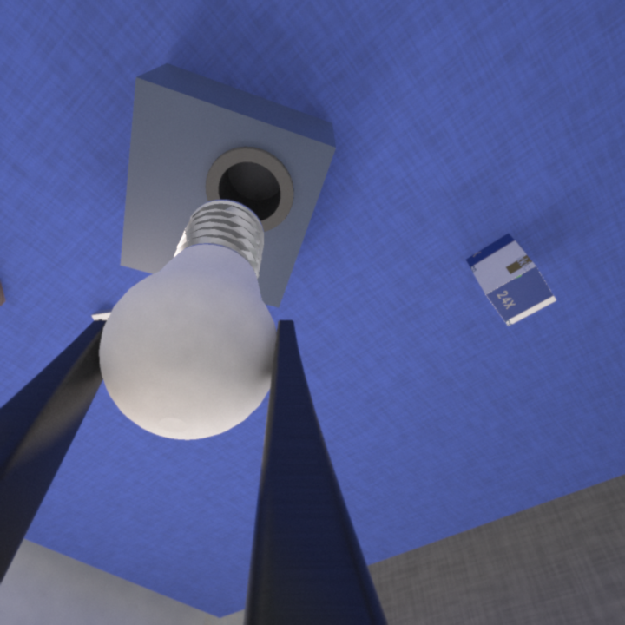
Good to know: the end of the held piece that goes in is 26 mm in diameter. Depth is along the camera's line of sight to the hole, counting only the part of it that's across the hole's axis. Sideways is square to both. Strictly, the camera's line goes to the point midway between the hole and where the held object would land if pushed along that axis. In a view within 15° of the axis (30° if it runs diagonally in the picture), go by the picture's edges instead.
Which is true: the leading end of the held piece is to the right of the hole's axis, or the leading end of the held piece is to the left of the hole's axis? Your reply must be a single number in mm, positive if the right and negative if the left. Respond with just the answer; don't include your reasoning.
-3.2

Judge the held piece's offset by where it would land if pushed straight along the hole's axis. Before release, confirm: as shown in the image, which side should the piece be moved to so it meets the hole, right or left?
Right

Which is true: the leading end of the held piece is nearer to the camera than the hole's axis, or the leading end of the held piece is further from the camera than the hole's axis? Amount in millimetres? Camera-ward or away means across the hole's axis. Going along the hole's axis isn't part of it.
Nearer, 3.1 mm

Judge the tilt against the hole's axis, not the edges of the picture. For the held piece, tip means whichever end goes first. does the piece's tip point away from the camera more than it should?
no

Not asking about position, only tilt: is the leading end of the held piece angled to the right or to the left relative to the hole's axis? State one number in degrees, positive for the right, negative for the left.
-2

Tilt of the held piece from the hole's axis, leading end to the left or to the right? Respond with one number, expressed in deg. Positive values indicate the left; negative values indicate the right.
2
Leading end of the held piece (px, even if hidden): (227, 231)
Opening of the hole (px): (249, 193)
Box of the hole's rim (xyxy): [218, 161, 280, 222]
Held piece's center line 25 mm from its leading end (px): (214, 278)
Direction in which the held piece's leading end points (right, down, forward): [0.01, -0.70, 0.72]
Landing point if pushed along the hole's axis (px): (244, 184)
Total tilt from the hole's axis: 8 deg
